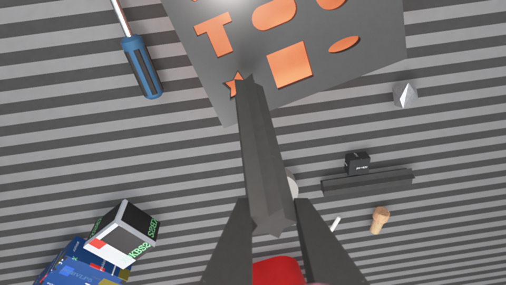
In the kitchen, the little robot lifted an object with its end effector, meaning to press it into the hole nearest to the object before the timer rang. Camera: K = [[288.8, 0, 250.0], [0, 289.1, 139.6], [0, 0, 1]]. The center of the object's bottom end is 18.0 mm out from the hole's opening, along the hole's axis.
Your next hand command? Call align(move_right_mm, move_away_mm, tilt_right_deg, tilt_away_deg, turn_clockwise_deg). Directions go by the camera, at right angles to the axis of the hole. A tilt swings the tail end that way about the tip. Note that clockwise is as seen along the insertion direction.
align(-5.6, 5.6, 1, -9, -21)
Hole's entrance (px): (238, 87)
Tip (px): (247, 87)
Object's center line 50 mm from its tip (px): (255, 133)
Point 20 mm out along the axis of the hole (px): (240, 97)
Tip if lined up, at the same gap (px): (240, 96)
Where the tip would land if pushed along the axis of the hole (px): (245, 78)
